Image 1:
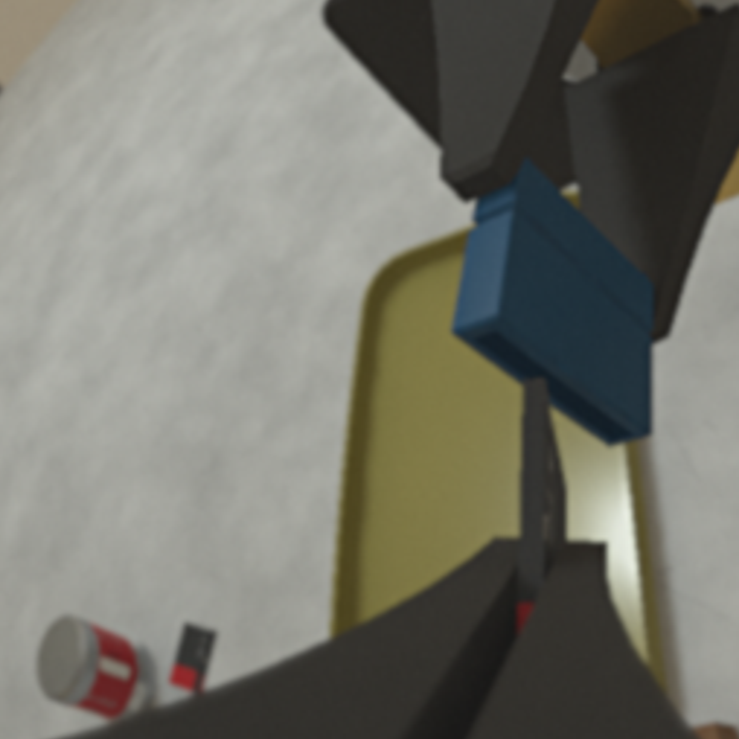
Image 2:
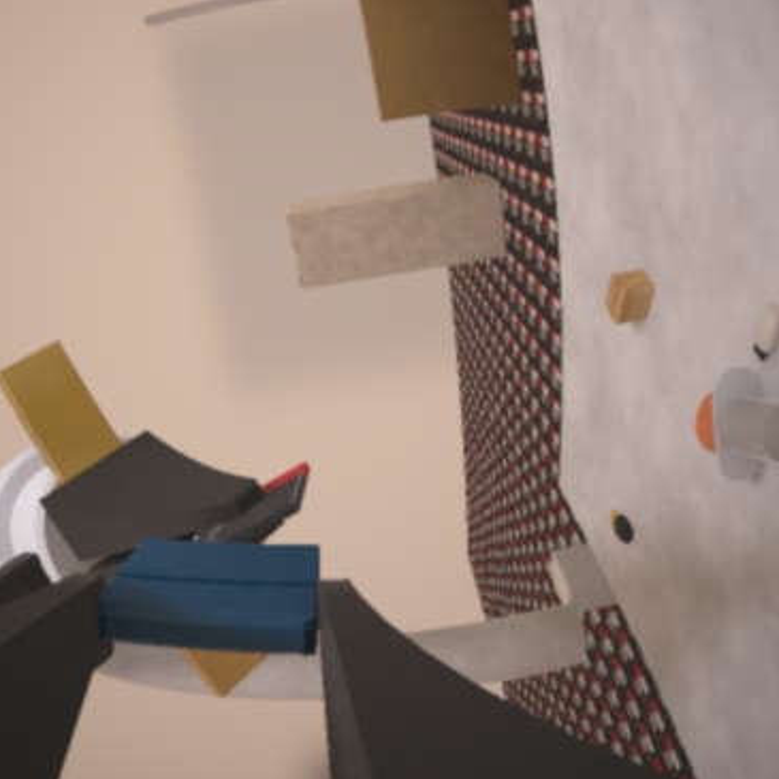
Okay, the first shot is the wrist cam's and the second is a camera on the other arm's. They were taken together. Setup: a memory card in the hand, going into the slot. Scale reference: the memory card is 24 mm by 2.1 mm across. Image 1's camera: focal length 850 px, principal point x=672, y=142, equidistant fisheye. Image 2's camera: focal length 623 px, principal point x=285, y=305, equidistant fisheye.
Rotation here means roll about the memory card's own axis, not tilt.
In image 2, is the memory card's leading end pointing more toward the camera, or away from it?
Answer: Toward
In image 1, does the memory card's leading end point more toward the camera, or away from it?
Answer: Away
